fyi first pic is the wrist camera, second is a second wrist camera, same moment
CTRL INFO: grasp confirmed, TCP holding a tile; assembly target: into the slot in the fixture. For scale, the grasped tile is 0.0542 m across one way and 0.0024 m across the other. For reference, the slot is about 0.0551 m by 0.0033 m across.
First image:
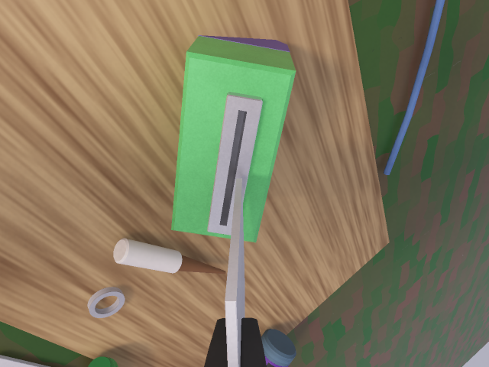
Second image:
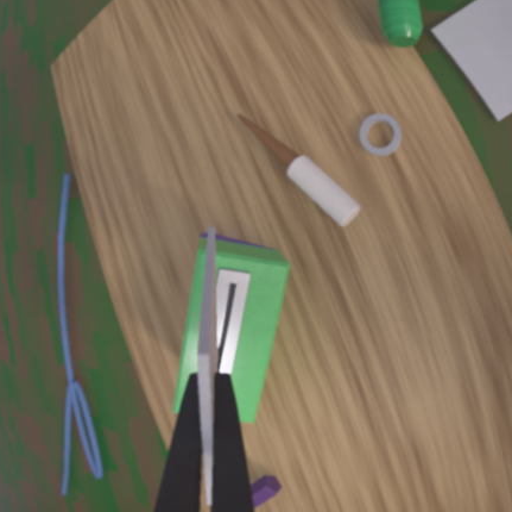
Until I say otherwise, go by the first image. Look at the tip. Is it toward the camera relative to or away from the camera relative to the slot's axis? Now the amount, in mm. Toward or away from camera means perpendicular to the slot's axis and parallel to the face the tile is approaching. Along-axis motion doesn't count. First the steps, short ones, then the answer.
The first image: tip at [240, 237], slot at [232, 173]
The second image: tip at [213, 290], slot at [222, 341]
Let g be the gap along the axis, d the offset away from the first image's camera, and s the offset to the right in the first image
s ≈ 6.1 mm
In the first image it looks 27.3 mm out along the axis: 0.48 g + 0.87 d - 0.03 s = 27.3
In the second image it looks -21.0 mm out along the axis: 0.39 g - 0.91 d - 0.13 s = -21.0
Solving: g = 9.6 mm, d = 26.3 mm
=> away, 26.3 mm

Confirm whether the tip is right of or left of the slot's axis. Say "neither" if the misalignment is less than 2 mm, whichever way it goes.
right

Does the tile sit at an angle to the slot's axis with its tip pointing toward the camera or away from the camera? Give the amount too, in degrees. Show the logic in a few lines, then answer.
Tip at [240, 237]
50 mm back along its center line: [238, 312]
If it were straight, that would be at [234, 336]
The difference has a component of 21.4 px toward the camera
At about 2.16 px/mm, that's 21.4 / 2.16 = 9.9 mm
Its tail end leans asin(9.9 / 50) = 11° that way, so its tip points away from the camera
=> away, 11°

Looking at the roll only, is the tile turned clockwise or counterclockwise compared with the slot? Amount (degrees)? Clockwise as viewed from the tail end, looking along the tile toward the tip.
counterclockwise, 11°
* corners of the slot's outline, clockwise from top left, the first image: [238, 110], [247, 111], [226, 225], [219, 224]
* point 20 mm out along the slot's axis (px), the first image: [229, 198]
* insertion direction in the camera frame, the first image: [0.03, -0.50, 0.86]
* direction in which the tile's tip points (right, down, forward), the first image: [0.01, -0.32, 0.95]
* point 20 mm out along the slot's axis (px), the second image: [223, 361]
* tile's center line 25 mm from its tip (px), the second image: [212, 322]
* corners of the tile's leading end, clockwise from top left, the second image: [208, 226], [214, 226], [217, 345], [212, 345]
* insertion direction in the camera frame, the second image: [-0.01, -0.13, 0.99]
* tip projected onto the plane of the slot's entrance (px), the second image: [213, 284]
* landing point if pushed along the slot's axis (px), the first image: [241, 224]

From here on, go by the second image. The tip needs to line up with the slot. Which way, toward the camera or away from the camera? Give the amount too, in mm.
away, 26.8 mm
